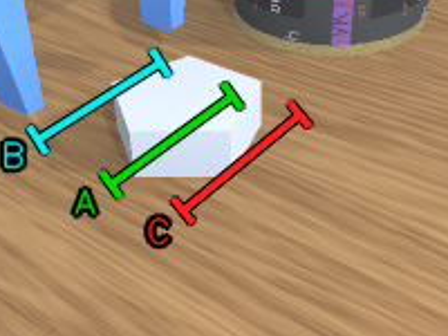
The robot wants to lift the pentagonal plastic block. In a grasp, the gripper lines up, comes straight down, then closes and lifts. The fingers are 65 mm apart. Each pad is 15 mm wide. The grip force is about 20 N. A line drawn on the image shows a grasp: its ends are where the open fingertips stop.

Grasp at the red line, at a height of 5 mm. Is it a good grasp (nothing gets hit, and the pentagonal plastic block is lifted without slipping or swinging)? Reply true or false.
false
